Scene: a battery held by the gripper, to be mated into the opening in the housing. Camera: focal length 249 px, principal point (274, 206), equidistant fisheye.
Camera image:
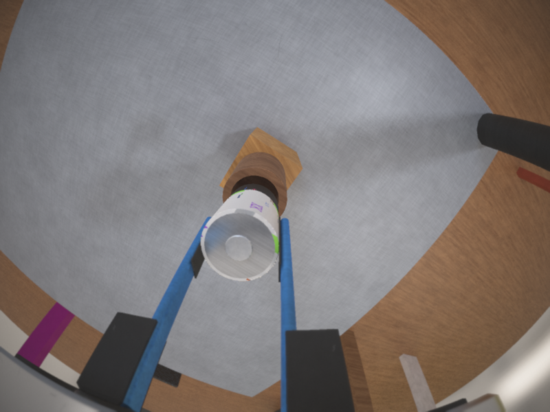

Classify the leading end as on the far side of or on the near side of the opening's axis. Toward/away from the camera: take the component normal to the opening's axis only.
Far side
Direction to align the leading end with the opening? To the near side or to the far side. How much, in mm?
2.0 mm to the near side
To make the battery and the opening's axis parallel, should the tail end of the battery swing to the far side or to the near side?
Far side
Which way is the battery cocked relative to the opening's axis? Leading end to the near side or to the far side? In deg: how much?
9 deg to the far side
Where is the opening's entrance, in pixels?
(254, 198)
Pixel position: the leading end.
(252, 208)
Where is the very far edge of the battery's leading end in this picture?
(247, 232)
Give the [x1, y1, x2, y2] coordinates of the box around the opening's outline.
[230, 175, 278, 220]
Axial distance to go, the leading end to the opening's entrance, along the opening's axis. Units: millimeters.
12.2 mm
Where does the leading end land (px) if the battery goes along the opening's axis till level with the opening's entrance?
(254, 201)
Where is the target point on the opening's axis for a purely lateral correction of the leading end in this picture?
(252, 205)
